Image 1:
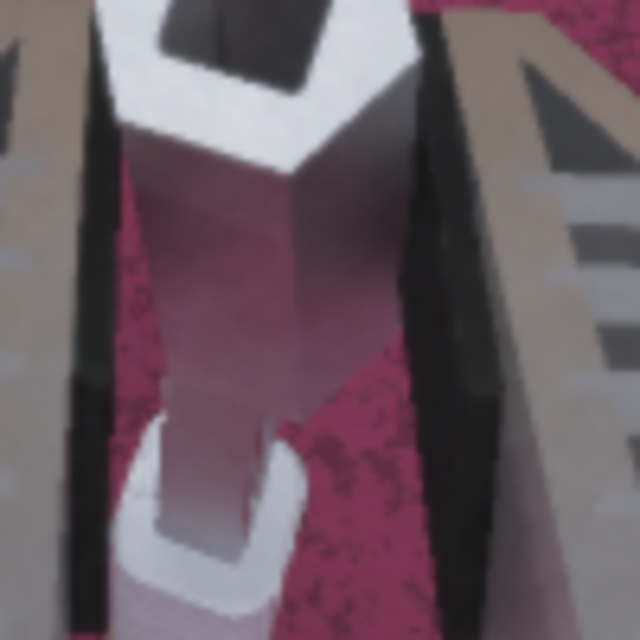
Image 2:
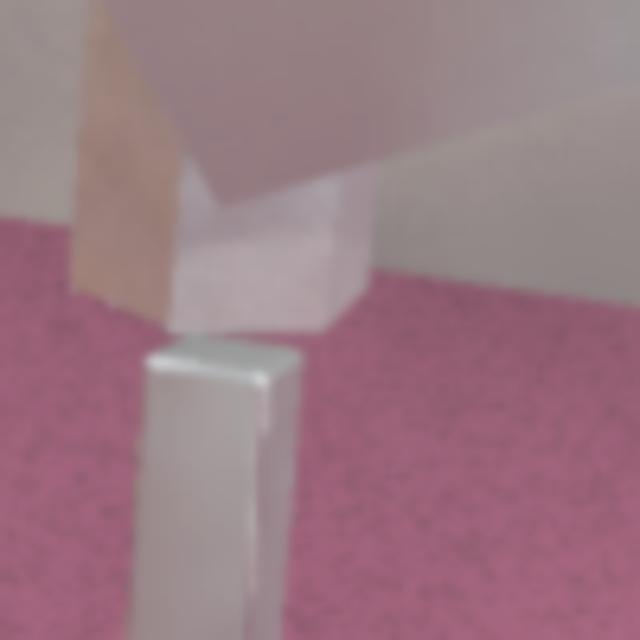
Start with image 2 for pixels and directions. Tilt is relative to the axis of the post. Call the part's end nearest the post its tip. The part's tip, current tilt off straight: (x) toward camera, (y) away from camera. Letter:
y
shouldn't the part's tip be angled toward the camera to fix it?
yes
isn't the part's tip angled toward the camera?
no
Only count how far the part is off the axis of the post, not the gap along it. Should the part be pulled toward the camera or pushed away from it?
pulled
